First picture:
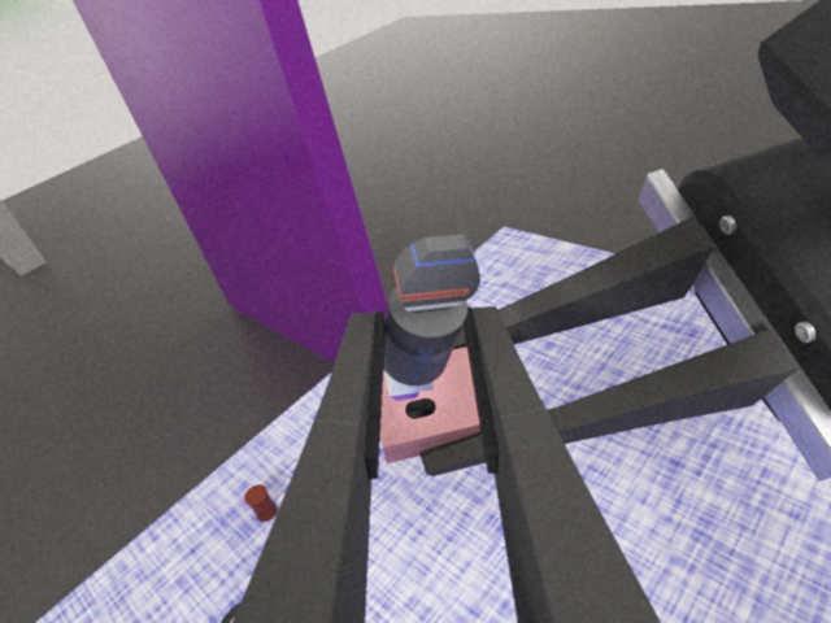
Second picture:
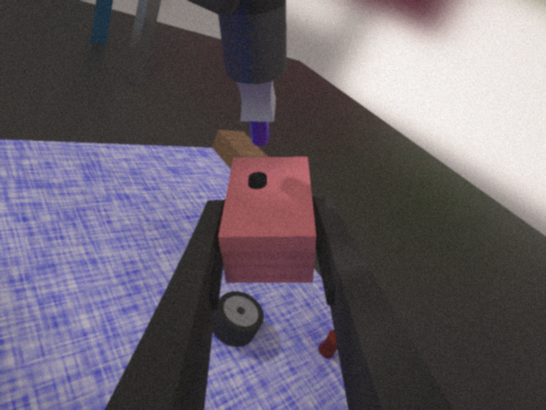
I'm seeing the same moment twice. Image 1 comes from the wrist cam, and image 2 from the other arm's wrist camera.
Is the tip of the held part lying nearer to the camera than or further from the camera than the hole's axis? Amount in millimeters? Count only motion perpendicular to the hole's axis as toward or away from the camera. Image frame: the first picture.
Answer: Further, 0.4 mm
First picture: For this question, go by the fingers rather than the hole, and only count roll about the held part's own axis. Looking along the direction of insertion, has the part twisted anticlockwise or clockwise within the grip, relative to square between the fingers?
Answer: anticlockwise
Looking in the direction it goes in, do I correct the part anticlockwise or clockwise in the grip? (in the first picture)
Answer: clockwise
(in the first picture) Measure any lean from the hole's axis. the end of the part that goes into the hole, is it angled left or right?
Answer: left
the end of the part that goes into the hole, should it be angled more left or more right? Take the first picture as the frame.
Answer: right
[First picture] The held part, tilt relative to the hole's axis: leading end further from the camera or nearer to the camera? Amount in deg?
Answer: Nearer, 1°
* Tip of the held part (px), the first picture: (404, 392)
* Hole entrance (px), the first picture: (420, 408)
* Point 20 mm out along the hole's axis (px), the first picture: (420, 378)
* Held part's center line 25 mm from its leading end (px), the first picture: (417, 343)
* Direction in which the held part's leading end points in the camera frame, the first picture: [-0.12, 0.51, 0.85]
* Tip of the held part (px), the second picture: (260, 137)
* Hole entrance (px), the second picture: (257, 180)
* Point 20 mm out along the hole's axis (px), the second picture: (253, 110)
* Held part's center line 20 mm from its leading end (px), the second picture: (255, 62)
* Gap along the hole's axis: 10.8 mm
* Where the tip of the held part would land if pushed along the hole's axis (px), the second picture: (262, 172)
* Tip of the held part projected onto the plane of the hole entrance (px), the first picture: (405, 407)
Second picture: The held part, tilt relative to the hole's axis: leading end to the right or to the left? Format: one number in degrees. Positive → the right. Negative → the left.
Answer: 1
